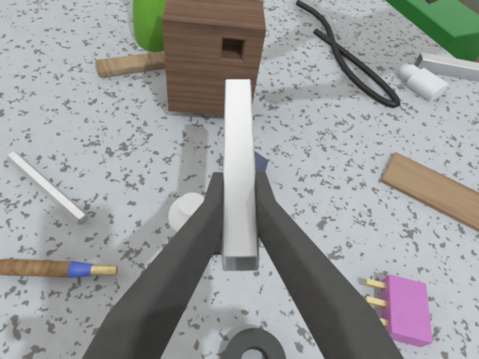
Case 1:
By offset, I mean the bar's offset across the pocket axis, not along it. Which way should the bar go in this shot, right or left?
It should go left.
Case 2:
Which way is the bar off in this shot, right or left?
It's off to the right.
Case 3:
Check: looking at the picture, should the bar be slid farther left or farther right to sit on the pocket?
Farther left
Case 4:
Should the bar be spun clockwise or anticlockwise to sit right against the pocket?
clockwise
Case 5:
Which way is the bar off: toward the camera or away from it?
Toward the camera, 10.4 mm.
